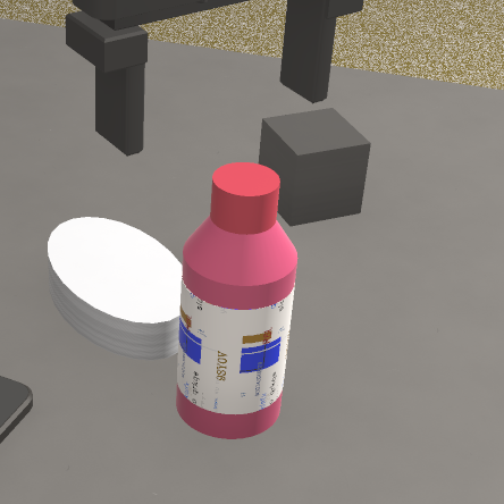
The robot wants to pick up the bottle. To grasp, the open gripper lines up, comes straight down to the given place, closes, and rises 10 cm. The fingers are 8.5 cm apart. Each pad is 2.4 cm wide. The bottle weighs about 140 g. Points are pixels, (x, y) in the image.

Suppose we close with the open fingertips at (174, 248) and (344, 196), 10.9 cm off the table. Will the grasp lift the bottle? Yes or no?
Yes
